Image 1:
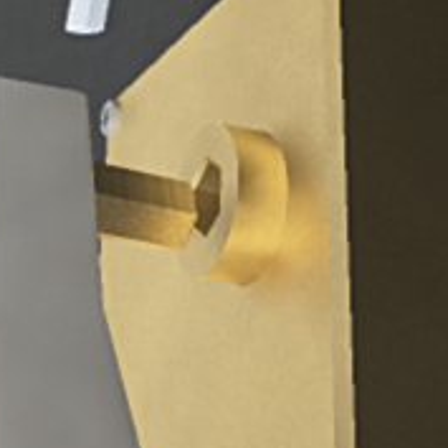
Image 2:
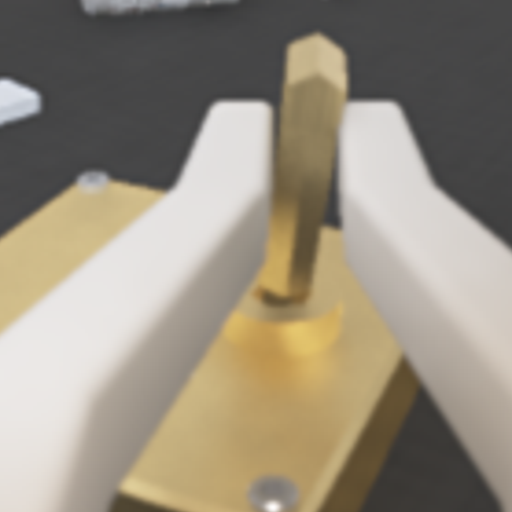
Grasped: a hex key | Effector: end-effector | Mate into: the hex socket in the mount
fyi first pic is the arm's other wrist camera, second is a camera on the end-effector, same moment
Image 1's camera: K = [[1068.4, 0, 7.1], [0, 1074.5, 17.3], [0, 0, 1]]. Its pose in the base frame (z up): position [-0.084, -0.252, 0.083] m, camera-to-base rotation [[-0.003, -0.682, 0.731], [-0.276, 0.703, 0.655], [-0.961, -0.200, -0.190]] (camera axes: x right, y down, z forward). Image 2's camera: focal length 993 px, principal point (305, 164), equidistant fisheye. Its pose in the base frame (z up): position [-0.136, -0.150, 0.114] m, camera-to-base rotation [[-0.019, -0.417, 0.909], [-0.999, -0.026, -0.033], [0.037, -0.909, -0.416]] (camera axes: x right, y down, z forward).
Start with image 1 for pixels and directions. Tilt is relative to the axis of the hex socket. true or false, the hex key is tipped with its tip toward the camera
false
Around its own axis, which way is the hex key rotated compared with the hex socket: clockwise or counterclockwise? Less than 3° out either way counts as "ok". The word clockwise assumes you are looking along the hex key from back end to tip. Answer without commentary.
counterclockwise
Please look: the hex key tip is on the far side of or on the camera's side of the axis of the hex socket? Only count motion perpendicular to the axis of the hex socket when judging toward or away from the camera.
camera's side
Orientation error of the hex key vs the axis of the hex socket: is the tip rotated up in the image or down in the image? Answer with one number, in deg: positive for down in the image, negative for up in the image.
2
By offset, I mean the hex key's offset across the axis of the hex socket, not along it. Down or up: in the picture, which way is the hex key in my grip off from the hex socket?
down
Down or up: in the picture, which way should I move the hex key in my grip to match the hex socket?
up
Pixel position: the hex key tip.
(181, 218)
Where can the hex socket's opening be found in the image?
(203, 198)
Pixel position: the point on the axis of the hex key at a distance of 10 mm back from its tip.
(109, 202)
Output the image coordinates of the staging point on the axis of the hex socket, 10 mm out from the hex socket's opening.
(131, 185)
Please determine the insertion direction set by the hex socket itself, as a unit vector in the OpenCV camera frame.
[0.96, 0.20, 0.19]
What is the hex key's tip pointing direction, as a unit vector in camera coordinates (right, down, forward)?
[0.93, 0.24, 0.28]
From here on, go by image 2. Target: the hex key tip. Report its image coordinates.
(284, 282)
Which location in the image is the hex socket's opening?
(281, 289)
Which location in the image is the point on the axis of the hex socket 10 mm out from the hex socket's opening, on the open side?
(283, 236)
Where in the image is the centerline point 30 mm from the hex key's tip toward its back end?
(311, 111)
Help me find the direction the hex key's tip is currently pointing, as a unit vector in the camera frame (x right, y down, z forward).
[-0.14, 0.88, 0.45]
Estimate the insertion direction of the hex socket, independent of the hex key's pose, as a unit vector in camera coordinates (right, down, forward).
[-0.04, 0.91, 0.42]
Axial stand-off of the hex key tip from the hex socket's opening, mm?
3.8 mm
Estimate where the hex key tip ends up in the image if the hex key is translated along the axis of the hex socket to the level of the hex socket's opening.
(283, 302)
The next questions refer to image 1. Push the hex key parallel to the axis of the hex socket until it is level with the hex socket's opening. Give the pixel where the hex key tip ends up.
(209, 223)
